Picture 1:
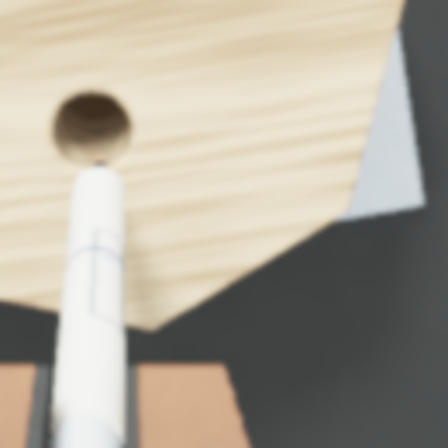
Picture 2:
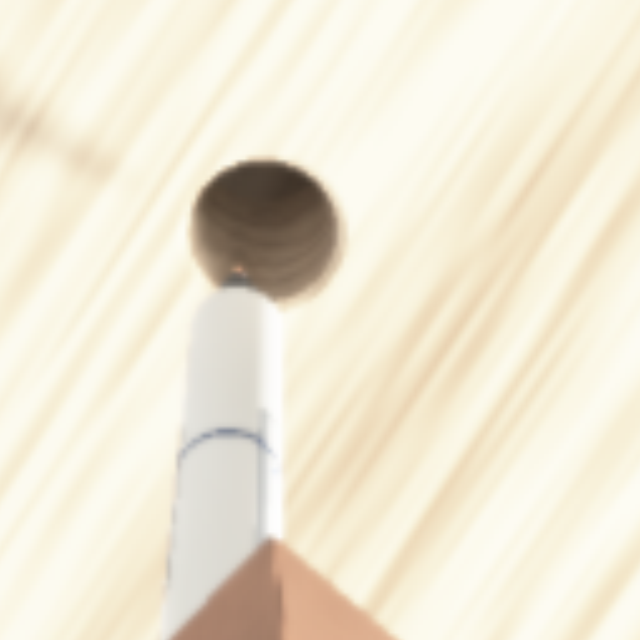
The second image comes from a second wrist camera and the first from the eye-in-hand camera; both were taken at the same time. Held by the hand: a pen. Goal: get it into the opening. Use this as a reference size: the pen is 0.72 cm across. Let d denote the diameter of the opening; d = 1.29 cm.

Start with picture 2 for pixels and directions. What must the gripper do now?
It's lined up and straight, so guide it straight in.

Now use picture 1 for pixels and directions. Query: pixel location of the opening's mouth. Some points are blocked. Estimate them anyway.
(92, 132)

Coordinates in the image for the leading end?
(100, 158)

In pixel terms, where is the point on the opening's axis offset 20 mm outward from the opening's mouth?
(89, 173)

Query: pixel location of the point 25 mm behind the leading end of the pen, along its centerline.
(97, 215)

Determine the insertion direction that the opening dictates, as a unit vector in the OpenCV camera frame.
[0.00, -0.23, 0.97]

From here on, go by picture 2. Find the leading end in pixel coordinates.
(238, 270)

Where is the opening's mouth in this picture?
(262, 233)

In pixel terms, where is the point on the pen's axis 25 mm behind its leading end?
(233, 373)

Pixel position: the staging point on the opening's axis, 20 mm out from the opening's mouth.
(260, 308)

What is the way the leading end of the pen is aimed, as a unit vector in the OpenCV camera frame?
[0.00, -0.23, 0.97]

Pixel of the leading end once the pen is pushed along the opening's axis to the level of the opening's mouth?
(240, 236)

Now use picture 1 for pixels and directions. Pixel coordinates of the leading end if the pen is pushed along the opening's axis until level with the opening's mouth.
(101, 139)
